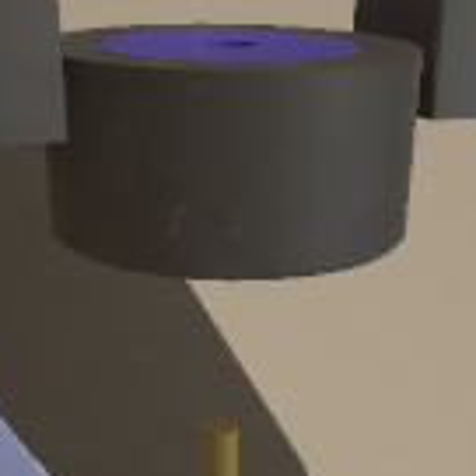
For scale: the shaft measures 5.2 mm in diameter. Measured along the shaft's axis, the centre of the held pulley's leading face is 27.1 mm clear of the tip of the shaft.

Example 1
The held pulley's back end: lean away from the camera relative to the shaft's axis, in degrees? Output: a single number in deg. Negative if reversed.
0

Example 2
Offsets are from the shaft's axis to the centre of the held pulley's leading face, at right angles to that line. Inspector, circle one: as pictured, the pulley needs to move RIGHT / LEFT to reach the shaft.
Left

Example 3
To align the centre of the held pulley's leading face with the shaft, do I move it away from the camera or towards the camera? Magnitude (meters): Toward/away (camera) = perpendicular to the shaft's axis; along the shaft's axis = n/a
towards, 0.001 m

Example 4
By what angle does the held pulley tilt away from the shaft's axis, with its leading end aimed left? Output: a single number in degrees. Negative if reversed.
0

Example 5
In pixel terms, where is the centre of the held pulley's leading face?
(228, 229)

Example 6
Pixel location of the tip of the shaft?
(219, 426)

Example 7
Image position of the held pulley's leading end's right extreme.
(403, 232)

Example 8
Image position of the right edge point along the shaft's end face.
(238, 426)

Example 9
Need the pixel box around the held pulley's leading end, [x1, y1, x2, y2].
[50, 188, 404, 282]

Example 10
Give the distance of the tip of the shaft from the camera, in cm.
15.8 cm

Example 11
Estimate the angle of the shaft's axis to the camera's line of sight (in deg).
66 degrees

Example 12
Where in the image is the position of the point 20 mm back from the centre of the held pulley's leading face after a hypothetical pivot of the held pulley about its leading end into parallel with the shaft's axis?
(230, 59)
